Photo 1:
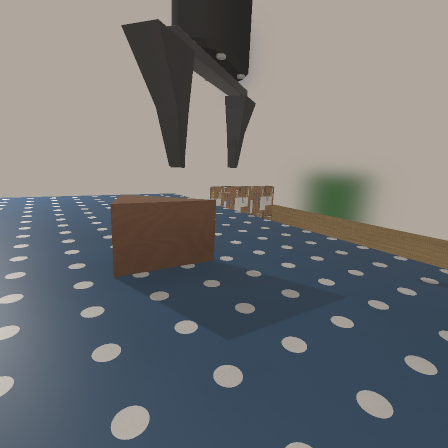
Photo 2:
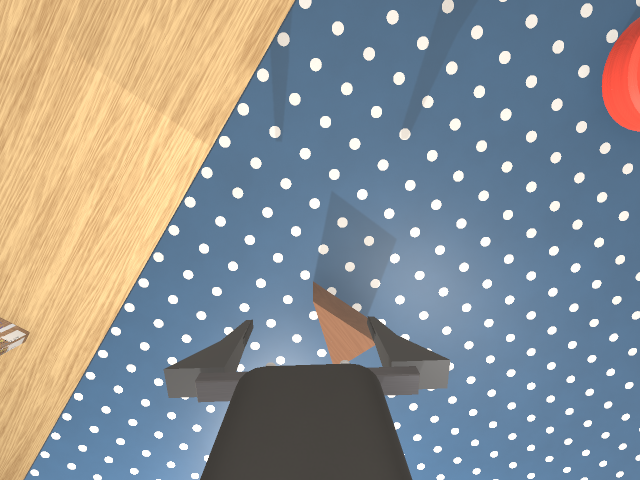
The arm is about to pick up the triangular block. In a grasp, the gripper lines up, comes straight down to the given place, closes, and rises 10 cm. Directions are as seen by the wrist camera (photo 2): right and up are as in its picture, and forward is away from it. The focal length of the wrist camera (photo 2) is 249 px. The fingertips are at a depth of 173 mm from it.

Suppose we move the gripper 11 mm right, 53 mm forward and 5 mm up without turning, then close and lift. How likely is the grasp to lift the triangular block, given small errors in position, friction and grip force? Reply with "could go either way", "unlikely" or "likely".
likely

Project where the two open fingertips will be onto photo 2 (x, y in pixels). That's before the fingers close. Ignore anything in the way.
[280, 298] and [368, 296]
